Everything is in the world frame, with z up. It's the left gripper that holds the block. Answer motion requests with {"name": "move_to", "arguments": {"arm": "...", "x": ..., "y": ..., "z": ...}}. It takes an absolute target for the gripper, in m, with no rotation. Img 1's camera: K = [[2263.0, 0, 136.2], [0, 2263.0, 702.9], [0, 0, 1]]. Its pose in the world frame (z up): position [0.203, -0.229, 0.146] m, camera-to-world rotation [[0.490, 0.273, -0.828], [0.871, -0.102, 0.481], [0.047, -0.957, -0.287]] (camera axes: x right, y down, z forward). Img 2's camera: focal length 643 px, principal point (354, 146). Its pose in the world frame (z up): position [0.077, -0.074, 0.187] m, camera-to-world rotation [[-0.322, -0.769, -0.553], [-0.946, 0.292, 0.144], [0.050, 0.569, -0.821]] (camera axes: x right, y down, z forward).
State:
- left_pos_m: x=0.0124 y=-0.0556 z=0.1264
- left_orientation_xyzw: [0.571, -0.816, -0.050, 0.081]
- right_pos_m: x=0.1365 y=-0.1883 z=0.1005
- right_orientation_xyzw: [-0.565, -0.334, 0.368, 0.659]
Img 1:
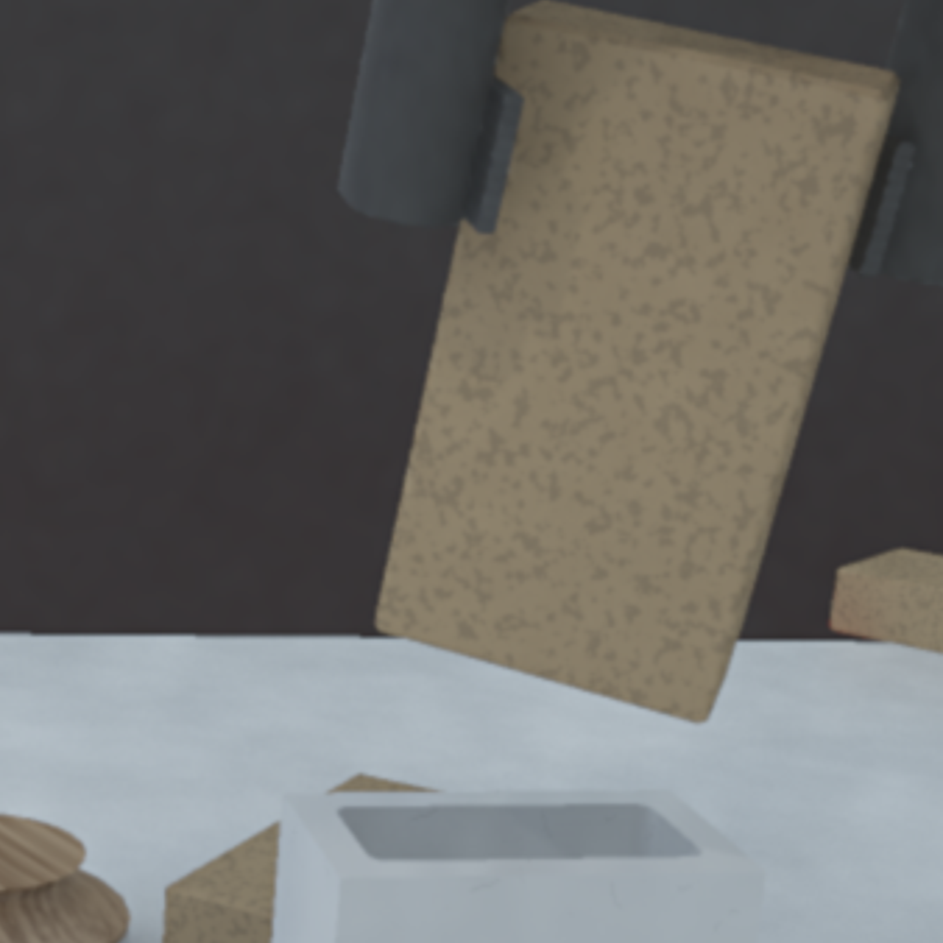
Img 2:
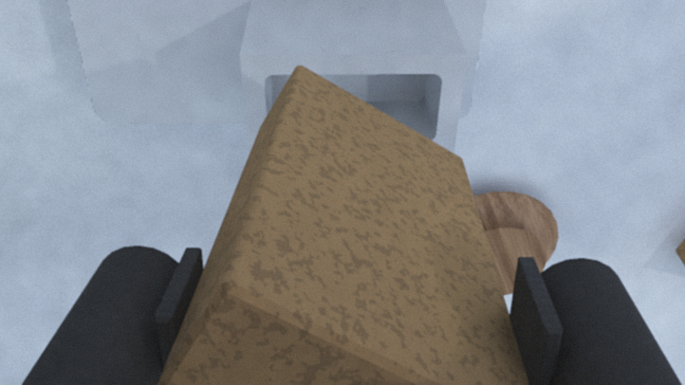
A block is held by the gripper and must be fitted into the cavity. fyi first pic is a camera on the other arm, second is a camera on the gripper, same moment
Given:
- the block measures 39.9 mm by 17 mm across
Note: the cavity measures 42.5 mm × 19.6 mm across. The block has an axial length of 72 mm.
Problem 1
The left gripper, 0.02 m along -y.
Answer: {"name": "move_to", "arguments": {"arm": "left", "x": 0.0124, "y": -0.0756, "z": 0.1264}}
